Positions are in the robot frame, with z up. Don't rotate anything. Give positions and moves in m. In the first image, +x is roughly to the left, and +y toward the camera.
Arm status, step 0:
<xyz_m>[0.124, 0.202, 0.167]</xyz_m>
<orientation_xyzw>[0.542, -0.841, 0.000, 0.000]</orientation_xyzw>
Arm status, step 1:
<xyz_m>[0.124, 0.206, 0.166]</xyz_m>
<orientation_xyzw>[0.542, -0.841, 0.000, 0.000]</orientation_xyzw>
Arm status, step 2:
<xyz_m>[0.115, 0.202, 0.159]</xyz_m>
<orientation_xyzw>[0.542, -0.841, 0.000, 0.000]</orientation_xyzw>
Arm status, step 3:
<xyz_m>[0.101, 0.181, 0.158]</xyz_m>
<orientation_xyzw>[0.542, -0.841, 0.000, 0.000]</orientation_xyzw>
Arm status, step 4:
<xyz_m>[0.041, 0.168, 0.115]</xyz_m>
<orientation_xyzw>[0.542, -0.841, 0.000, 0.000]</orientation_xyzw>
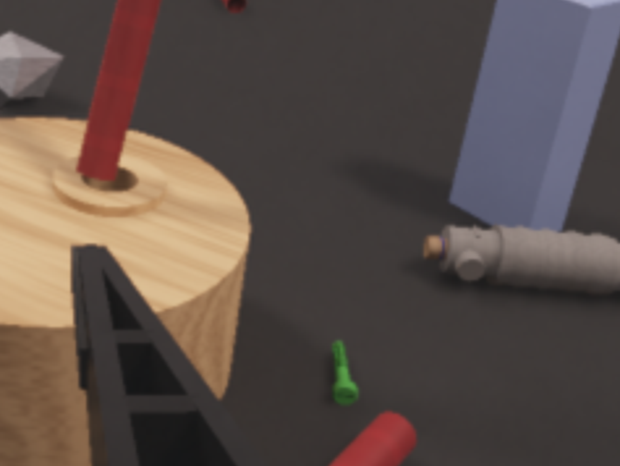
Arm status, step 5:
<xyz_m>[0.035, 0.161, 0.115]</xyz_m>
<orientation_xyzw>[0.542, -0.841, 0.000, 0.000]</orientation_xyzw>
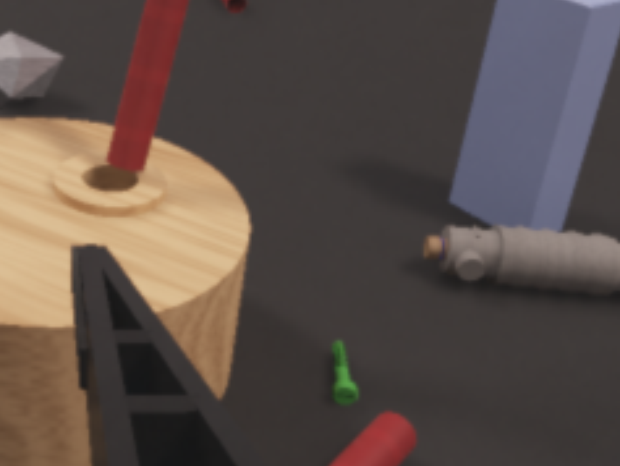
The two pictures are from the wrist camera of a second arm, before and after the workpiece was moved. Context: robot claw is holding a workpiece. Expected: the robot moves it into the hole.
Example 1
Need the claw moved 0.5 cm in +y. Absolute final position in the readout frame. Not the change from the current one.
[0.035, 0.166, 0.115]
